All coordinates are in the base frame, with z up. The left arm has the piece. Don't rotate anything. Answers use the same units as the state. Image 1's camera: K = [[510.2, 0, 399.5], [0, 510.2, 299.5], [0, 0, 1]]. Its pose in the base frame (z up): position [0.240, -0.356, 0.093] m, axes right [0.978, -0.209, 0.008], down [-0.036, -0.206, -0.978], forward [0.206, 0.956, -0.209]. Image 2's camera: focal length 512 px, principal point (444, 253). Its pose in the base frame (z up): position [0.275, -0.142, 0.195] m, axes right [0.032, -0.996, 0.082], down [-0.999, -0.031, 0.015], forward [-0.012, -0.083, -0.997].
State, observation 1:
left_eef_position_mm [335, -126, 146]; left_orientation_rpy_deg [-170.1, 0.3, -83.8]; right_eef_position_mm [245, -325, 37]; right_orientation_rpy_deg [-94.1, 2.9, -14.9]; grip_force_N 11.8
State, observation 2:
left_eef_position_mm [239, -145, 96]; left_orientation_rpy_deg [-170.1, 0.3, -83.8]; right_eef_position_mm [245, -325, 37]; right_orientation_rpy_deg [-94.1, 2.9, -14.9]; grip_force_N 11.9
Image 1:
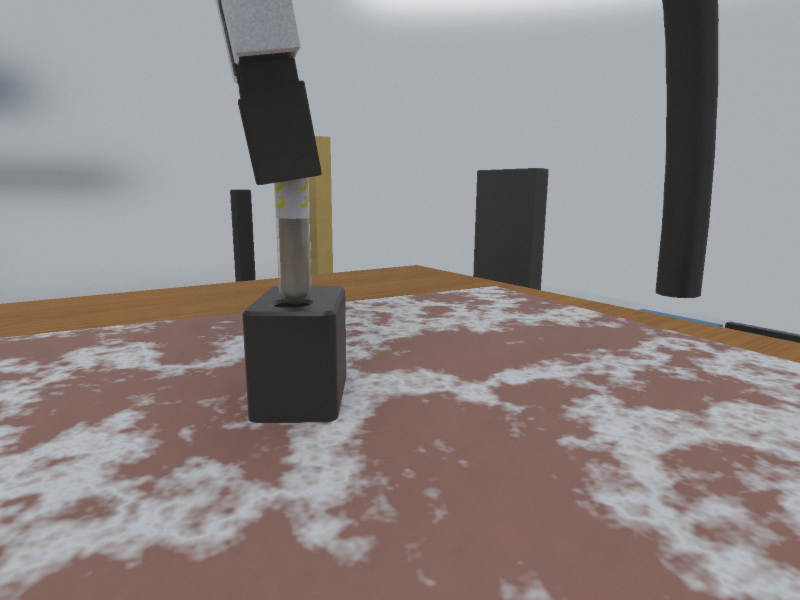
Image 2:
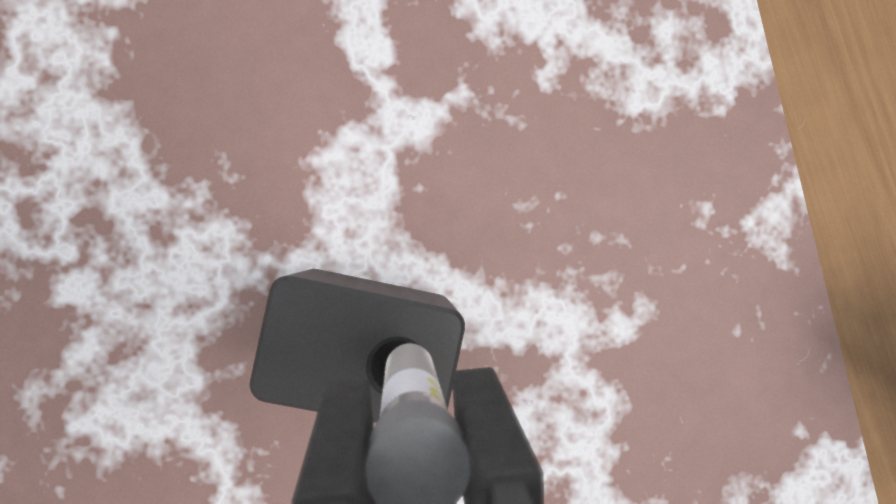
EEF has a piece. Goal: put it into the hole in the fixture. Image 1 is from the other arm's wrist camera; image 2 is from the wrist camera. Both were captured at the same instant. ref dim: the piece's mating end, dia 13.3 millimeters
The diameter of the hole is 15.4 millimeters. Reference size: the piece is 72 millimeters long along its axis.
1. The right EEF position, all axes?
[245, -325, 37]
